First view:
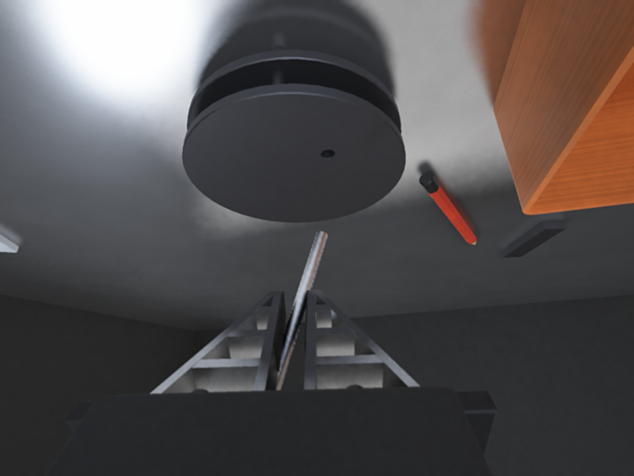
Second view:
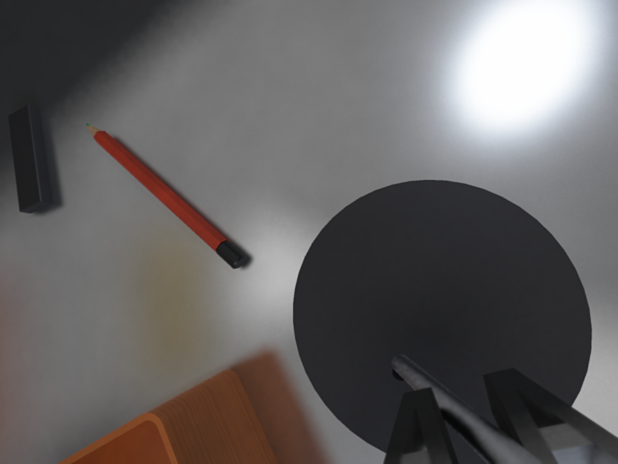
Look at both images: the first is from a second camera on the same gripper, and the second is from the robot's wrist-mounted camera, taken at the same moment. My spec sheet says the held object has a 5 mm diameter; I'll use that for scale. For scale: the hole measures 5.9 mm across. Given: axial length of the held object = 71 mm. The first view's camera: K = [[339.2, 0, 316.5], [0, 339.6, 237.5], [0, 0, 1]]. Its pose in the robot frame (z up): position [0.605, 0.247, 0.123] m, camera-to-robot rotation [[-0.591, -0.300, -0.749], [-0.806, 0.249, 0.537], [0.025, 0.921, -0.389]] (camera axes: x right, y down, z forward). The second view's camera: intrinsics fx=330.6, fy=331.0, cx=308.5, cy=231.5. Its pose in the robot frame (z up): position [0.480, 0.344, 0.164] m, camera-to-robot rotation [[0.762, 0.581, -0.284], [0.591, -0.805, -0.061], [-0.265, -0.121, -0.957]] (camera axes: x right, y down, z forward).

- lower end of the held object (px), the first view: (322, 234)
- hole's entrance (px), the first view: (327, 154)
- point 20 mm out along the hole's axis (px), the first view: (329, 193)
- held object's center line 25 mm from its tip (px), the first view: (305, 286)
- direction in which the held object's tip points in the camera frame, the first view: [0.27, -0.84, 0.47]
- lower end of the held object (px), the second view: (400, 363)
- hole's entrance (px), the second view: (400, 372)
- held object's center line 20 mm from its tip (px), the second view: (430, 389)
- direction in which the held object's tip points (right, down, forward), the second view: [-0.05, 0.11, 0.99]
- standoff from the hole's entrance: 0.033 m
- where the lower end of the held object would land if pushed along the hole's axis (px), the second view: (400, 340)
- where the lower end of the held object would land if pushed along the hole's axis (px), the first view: (319, 168)

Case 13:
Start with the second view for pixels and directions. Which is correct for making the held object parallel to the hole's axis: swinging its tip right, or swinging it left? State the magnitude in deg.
18° right

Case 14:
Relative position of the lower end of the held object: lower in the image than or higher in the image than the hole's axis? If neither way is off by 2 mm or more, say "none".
higher

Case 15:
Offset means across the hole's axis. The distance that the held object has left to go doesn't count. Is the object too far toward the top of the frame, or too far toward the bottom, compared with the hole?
Too far toward the top
